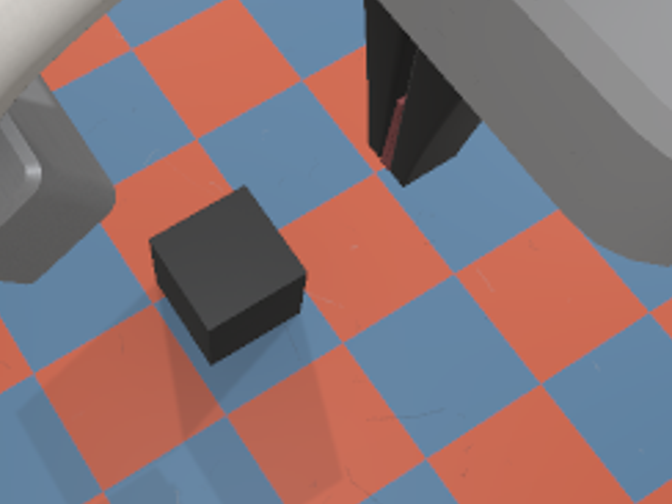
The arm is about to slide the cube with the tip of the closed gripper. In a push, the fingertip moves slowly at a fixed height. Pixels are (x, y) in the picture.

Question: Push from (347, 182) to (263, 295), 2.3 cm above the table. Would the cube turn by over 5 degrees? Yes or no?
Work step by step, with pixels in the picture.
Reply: In the picture, it goes mostly down.
The center of mass is at (227, 277). Projected to the push's height, it's at (227, 269).
The push's line passes right of the center of mass.
Pushing down, right of the center of mass, turns it clockwise.
Answer: Yes
